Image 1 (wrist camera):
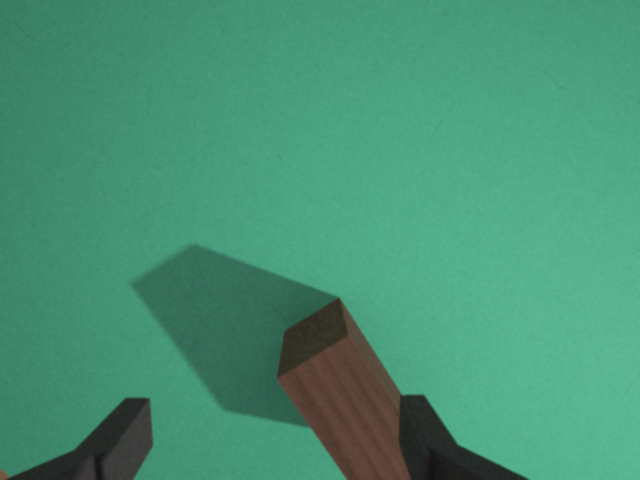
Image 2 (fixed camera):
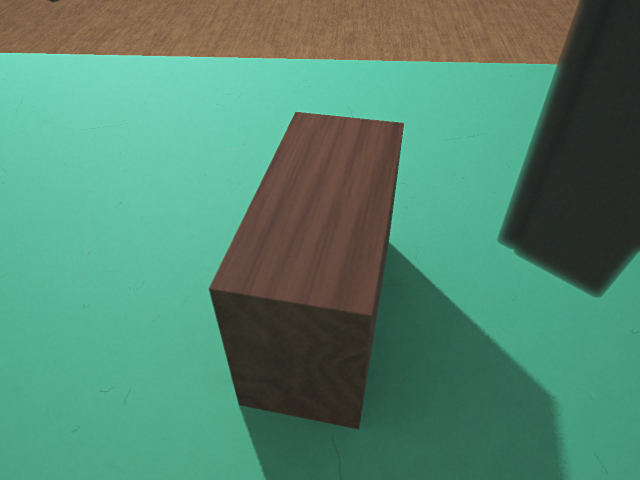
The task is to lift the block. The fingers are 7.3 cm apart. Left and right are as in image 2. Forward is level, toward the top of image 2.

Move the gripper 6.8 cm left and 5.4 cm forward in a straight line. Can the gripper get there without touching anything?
Yes
